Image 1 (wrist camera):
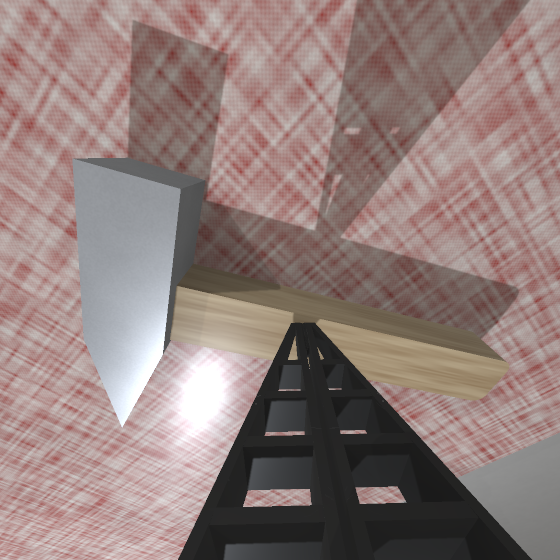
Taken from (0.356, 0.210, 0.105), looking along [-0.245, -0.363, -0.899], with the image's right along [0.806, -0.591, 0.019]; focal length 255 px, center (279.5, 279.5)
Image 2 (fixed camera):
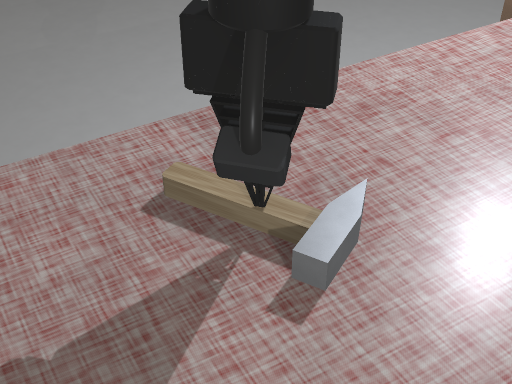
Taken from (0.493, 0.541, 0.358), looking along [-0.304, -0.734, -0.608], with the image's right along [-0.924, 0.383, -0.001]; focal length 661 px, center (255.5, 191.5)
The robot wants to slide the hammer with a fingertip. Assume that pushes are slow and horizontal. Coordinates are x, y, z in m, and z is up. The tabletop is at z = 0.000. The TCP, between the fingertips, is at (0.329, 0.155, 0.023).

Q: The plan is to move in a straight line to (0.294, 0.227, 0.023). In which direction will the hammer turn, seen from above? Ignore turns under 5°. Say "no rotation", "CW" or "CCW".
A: CCW
